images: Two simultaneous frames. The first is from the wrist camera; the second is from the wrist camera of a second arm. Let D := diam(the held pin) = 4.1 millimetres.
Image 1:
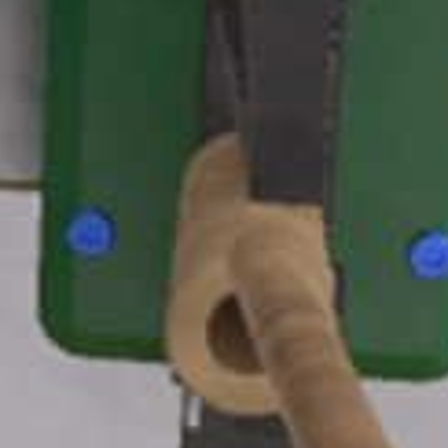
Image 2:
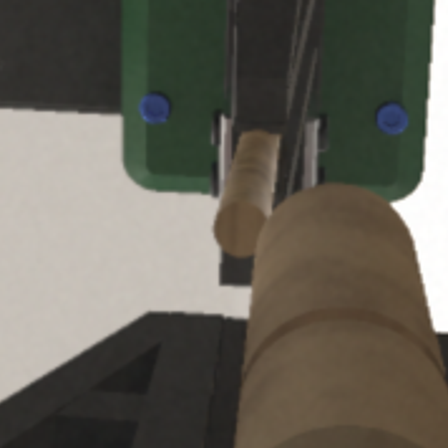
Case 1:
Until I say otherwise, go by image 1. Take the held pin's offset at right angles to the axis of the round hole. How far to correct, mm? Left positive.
1 mm
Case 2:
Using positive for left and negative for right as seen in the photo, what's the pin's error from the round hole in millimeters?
-1 mm
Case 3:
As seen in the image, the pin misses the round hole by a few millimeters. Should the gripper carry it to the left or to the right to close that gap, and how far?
To the left, 1 mm
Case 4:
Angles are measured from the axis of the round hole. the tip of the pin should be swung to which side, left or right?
right
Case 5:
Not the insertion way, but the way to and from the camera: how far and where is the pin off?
7 mm too close to the camera
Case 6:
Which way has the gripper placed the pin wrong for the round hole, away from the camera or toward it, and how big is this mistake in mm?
Toward the camera, 7 mm.
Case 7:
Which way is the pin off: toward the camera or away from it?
Toward the camera, 7 mm.
